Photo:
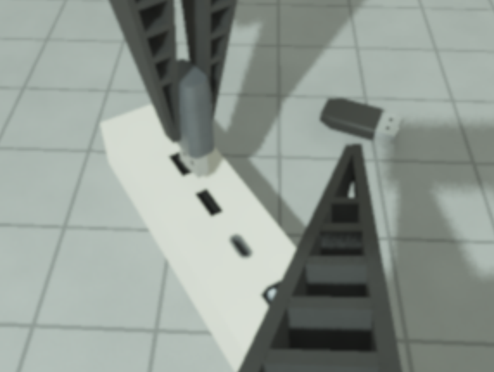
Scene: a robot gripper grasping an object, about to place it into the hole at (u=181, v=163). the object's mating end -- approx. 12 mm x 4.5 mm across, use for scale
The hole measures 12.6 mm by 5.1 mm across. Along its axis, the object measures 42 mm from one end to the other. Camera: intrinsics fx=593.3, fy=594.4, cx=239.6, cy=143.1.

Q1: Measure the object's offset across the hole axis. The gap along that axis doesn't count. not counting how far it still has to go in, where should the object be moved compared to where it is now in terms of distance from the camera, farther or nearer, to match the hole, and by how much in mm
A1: farther, 7.1 mm
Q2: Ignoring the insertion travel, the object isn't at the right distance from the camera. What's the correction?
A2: Move it farther from the camera.
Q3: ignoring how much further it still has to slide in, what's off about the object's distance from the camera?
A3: it's too close
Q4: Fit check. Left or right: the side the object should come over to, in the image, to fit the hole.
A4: Left
